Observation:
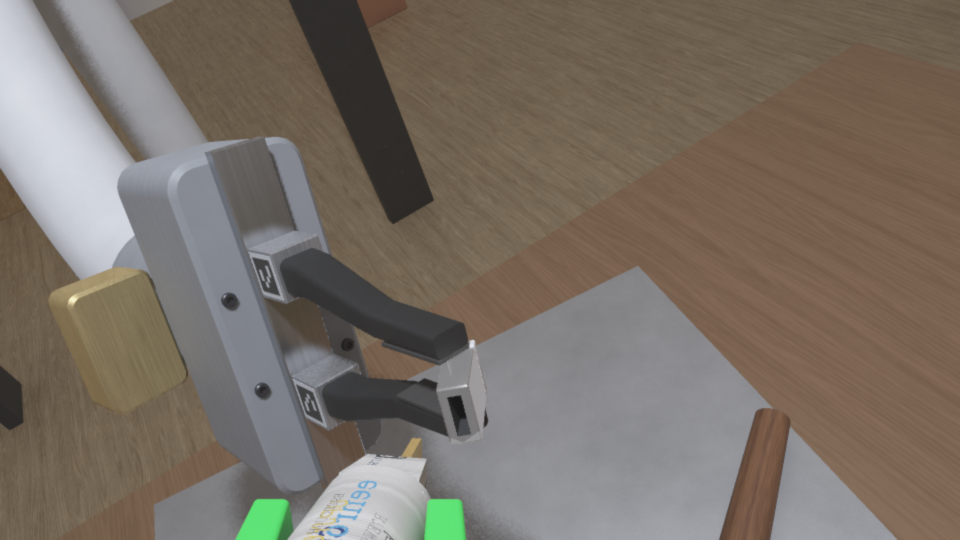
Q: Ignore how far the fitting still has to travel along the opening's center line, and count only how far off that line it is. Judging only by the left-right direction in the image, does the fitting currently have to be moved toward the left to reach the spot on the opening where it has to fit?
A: No
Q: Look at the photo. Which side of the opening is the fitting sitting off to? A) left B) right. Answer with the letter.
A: A
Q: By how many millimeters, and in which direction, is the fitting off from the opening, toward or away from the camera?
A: 5.6 mm away from the camera
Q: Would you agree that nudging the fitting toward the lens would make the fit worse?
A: No
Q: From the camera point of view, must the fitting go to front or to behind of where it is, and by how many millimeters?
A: To front, 5.6 mm
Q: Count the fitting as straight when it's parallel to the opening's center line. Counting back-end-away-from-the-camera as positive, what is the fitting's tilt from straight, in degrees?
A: -10 degrees
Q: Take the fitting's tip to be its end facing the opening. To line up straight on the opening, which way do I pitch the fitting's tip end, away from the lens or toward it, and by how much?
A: Toward the lens, 10°
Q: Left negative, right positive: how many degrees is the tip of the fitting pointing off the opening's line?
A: 7°
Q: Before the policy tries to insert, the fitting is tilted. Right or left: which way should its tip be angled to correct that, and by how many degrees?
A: Left, 7 degrees
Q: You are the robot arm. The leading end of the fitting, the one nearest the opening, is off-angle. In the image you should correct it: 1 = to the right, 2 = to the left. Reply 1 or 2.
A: 2
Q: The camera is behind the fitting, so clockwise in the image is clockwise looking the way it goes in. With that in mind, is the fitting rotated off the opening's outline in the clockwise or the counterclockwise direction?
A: It's rotated off in the clockwise direction.
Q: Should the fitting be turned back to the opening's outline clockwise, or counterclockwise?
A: counterclockwise
